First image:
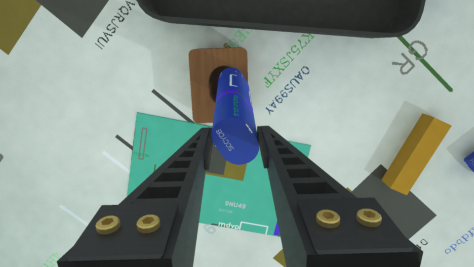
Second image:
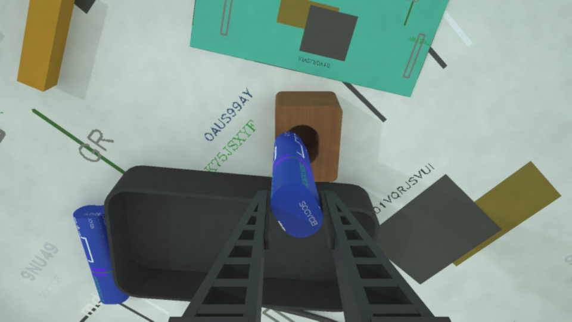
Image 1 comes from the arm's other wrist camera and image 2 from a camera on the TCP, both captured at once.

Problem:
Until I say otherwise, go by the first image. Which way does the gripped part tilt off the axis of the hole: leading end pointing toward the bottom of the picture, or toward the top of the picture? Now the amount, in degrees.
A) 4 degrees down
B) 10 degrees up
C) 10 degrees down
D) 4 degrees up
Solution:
B
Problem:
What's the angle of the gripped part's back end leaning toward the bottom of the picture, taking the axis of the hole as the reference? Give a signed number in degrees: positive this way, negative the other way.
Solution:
+10
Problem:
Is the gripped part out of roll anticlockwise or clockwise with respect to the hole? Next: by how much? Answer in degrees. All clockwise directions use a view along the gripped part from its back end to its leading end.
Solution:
Anticlockwise, 30 degrees
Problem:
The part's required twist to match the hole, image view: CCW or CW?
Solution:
CW
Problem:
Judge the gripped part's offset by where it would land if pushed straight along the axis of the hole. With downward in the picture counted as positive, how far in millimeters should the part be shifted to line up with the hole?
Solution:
+1.7 mm
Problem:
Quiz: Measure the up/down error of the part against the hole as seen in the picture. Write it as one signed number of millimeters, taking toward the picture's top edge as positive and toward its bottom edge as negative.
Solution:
+1.7 mm
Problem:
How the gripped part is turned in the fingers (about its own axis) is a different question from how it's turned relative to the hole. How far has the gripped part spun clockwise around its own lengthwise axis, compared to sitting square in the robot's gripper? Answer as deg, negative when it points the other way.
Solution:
-30
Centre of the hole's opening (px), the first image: [224, 86]
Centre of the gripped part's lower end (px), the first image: [233, 84]
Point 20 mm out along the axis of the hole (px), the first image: [223, 90]
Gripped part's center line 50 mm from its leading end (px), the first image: [234, 112]
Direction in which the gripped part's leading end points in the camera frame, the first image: [0.00, -0.43, 0.90]
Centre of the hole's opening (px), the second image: [301, 146]
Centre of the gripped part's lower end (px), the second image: [291, 150]
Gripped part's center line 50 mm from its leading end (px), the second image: [293, 179]
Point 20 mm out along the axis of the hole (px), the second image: [303, 161]
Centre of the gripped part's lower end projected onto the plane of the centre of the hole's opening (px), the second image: [290, 148]
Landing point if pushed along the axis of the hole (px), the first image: [233, 83]
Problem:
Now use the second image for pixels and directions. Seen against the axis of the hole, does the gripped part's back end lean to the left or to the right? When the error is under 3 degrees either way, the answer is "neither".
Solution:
neither
